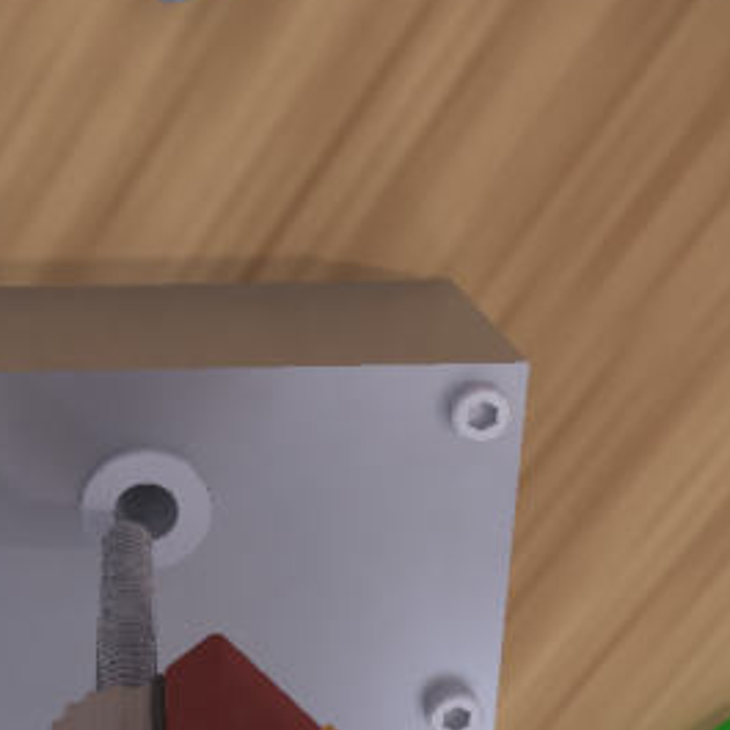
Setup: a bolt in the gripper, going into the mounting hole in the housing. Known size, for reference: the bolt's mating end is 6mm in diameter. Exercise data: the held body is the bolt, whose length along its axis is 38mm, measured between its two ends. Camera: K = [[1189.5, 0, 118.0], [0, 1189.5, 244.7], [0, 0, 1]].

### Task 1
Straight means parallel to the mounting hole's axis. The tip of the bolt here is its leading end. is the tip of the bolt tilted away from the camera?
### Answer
no
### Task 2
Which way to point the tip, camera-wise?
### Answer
Away from the camera.
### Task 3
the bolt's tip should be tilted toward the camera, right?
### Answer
no
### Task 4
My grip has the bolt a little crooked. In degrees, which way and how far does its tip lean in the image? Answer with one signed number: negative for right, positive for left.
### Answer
-2°
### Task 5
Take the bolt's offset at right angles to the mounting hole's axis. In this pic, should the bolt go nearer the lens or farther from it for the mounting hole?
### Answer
Nearer
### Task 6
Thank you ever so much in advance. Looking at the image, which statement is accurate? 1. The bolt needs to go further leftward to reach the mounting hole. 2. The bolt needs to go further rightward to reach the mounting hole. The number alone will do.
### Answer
2
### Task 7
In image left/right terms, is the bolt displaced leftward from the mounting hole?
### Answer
Yes
